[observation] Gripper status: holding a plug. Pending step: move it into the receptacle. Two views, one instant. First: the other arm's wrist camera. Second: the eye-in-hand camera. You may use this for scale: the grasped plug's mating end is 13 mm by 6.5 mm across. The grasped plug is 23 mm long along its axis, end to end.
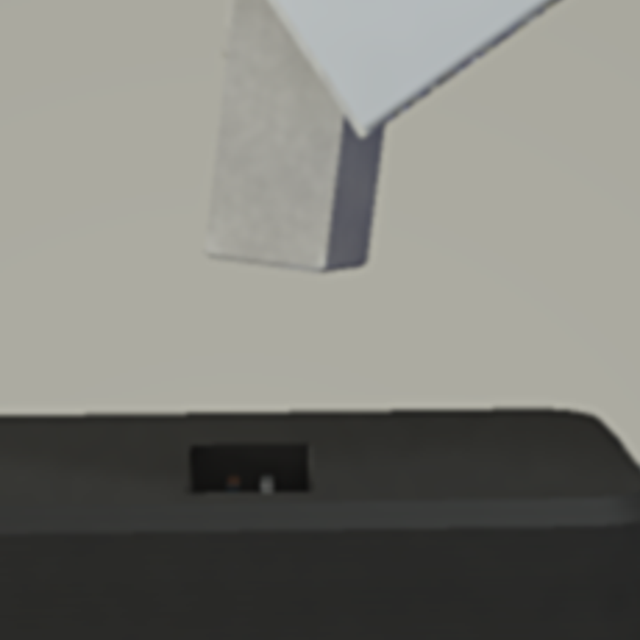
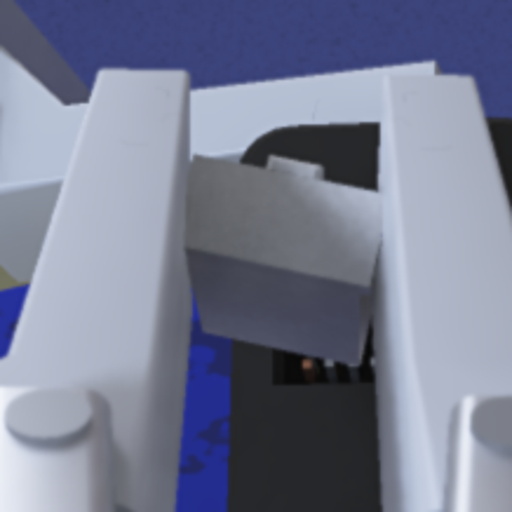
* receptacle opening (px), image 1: [249, 467]
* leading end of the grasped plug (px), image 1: [288, 263]
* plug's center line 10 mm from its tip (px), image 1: [311, 77]
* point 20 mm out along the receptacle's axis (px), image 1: [245, 114]
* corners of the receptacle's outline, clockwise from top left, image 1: [190, 444], [309, 443], [314, 491], [185, 493]
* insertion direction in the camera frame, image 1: [0.01, 0.95, 0.30]
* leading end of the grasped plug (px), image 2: [290, 312]
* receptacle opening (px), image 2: [351, 345]
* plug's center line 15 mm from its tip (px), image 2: [284, 254]
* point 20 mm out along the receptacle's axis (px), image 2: [331, 243]
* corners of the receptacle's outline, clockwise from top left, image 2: [273, 309], [429, 305], [430, 381], [272, 385]
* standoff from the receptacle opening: 12 mm
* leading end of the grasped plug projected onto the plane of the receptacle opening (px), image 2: [304, 370]
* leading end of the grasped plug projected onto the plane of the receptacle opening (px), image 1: [290, 481]
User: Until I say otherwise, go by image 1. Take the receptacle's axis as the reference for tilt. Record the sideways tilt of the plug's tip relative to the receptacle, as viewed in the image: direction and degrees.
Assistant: Left, 8°
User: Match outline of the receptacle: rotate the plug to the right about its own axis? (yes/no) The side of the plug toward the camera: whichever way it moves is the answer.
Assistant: yes
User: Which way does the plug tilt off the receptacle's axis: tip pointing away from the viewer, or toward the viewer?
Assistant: toward
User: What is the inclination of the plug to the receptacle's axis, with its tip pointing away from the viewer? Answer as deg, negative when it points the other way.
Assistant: -4
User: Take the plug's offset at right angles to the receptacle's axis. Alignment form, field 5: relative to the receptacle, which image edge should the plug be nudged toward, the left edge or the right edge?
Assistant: Left edge
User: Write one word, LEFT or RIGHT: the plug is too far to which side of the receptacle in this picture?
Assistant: RIGHT
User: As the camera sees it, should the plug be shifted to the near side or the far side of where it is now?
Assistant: the far side
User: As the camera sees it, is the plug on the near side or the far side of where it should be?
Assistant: the near side
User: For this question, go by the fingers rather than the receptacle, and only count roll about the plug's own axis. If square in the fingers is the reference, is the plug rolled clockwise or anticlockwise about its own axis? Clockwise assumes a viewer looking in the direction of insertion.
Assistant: clockwise
